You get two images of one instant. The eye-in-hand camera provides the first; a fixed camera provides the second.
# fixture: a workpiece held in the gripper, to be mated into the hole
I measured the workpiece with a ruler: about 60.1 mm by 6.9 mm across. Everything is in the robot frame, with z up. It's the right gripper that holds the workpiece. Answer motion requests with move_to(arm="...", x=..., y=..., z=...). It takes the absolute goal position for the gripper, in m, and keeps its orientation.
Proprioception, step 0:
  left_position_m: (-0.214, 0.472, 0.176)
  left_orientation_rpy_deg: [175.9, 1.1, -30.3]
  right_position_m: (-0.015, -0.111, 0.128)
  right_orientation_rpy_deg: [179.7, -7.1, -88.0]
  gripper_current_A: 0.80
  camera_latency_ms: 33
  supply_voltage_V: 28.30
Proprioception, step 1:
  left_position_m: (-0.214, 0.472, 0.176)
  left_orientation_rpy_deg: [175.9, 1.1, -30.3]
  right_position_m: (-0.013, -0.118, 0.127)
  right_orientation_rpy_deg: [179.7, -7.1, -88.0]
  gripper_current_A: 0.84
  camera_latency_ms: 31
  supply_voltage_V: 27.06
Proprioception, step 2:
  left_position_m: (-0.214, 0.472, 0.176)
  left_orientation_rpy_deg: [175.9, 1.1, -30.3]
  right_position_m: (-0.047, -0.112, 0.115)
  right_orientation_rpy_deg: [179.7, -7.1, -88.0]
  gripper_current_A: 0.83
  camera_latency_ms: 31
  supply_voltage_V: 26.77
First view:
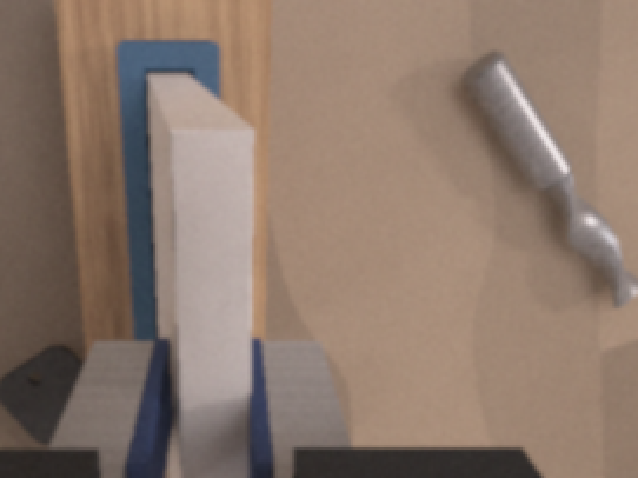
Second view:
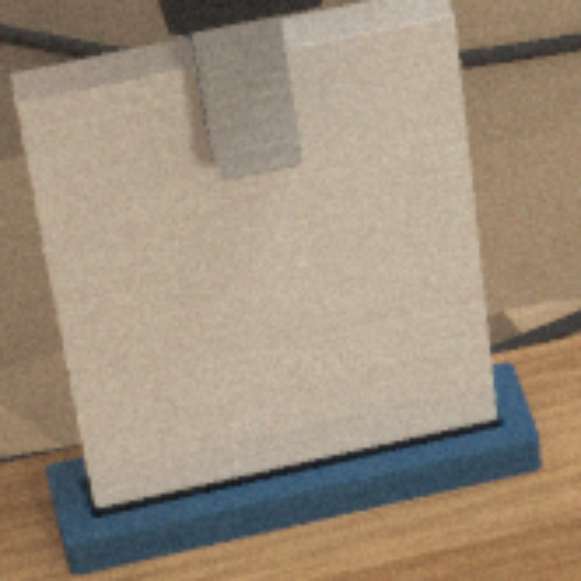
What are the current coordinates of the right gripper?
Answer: (-0.047, -0.112, 0.115)
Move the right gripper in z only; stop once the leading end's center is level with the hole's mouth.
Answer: move_to(arm="right", x=-0.047, y=-0.112, z=0.115)
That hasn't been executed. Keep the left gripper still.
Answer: move_to(arm="left", x=-0.214, y=0.472, z=0.176)
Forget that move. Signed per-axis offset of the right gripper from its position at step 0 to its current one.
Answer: (-0.032, -0.001, -0.013)
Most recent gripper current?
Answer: 0.83 A
